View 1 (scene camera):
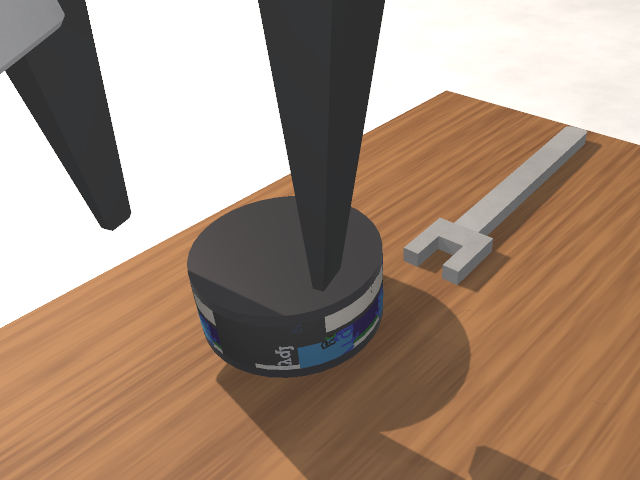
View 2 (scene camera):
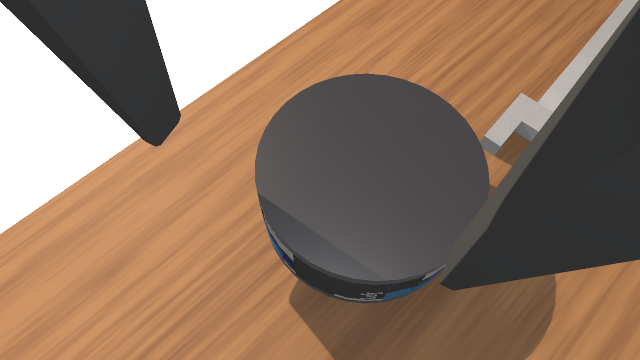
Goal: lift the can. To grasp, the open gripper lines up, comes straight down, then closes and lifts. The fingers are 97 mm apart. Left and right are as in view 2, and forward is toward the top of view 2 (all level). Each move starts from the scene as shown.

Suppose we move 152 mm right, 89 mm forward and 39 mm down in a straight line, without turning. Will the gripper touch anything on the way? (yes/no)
yes

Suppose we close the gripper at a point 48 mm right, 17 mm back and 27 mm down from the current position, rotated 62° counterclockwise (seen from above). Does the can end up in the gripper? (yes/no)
no

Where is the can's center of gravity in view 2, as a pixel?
(366, 186)

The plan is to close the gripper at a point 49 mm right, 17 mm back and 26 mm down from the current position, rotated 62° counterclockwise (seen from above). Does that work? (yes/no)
no

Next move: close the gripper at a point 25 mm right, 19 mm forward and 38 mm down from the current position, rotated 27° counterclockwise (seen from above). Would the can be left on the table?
No.

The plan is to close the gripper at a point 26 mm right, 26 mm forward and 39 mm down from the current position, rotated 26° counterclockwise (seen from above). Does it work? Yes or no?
Yes

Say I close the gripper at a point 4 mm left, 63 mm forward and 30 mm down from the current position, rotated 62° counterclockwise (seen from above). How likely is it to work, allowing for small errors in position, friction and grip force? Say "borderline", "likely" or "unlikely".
unlikely

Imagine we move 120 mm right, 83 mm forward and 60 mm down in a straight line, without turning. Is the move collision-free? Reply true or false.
false

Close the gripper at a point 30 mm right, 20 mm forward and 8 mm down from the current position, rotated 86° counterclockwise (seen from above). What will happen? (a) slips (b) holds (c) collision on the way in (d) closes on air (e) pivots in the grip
d

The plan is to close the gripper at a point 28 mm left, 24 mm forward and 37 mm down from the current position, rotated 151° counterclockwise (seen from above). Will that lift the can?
No.

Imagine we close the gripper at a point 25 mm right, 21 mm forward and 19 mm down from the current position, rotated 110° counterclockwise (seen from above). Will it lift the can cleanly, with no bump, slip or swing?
Yes.

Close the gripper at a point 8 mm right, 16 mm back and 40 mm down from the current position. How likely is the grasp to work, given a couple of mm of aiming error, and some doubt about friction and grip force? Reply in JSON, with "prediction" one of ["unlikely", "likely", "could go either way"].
{"prediction": "unlikely"}

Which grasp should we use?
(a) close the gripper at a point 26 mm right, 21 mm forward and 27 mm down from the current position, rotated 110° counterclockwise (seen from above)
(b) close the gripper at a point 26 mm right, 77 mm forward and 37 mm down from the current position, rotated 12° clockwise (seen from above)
(a)
